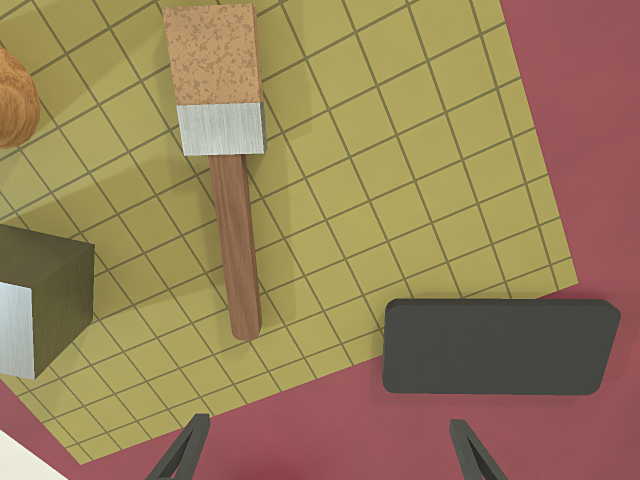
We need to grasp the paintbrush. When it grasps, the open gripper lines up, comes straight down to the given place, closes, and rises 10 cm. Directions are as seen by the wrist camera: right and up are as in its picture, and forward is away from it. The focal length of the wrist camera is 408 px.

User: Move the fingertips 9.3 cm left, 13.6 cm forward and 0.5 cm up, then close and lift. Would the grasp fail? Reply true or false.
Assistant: true

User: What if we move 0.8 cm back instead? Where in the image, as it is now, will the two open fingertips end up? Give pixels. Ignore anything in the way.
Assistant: (202, 430) and (458, 436)

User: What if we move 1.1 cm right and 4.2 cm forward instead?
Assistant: (261, 377) and (444, 381)
